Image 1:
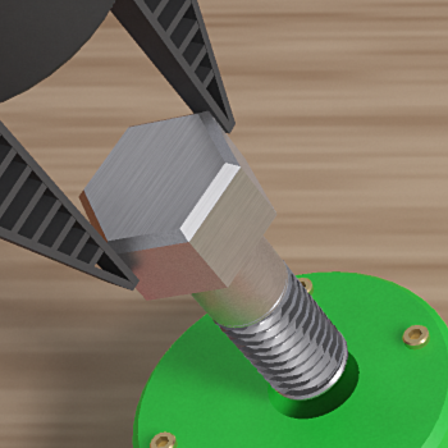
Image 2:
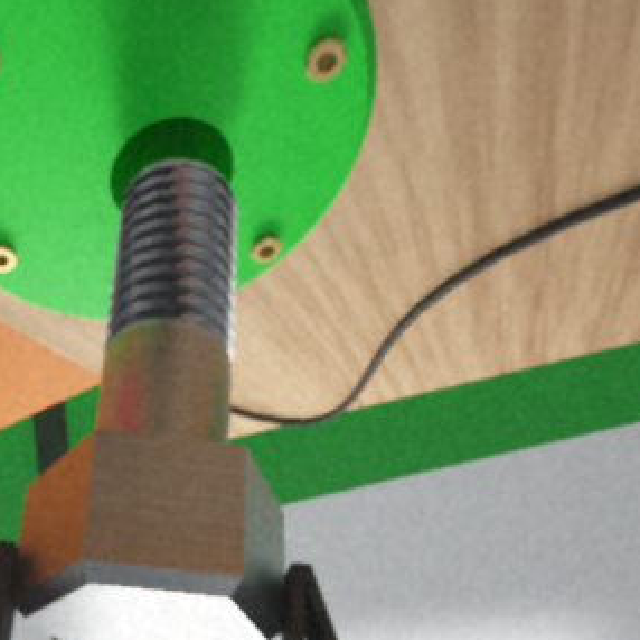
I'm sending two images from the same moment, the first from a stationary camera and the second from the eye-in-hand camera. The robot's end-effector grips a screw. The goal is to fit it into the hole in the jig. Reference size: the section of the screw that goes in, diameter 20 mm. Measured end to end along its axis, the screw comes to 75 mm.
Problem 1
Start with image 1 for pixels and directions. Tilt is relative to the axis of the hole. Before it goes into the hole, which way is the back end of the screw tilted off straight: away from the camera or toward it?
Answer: The back end is tilted 6.2° toward the camera.
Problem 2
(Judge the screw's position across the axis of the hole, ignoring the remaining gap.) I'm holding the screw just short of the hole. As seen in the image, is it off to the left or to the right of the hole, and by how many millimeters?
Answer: To the right, 0.7 mm
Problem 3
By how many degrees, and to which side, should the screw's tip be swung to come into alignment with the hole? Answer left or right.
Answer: 10.3 degrees, left
